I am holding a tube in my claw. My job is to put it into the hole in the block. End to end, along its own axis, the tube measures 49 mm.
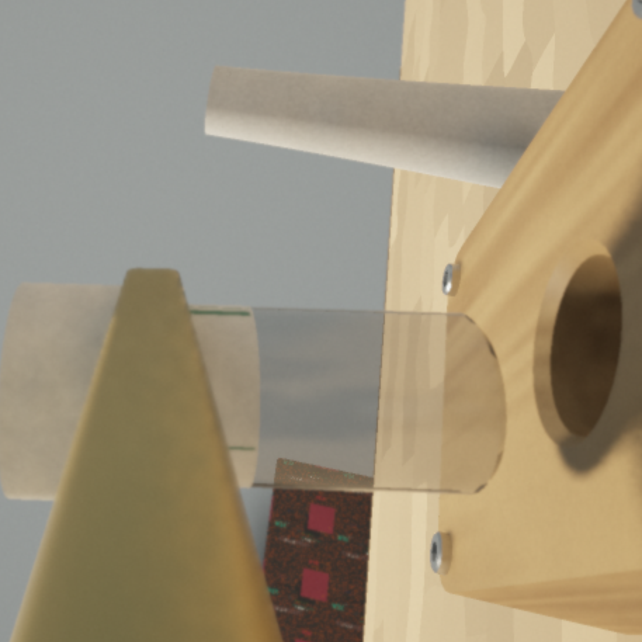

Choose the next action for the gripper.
Tilt the tube's tail end 9 deg toward the top of the picture and 8 deg away from the viewer, pivoting on its tip. Move the tube 8 mm toward the top of the picture and 1 mm away from the viewer. Then push it straight in.
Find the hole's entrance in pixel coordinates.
x=571, y=341
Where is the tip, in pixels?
x=469, y=401
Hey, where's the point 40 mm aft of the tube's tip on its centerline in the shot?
x=101, y=389
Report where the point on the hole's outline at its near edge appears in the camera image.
x=613, y=343
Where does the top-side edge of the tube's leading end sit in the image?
x=467, y=321
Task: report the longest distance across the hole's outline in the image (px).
182 px
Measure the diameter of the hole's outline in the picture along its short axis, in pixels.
75 px
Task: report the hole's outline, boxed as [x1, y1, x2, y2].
[537, 252, 615, 433]
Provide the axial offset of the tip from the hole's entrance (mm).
10 mm
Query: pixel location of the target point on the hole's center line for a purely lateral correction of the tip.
x=477, y=325
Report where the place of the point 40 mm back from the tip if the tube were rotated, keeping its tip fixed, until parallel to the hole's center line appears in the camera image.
x=113, y=333
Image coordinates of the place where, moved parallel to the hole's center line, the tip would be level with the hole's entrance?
x=565, y=419
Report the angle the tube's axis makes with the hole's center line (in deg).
12 deg
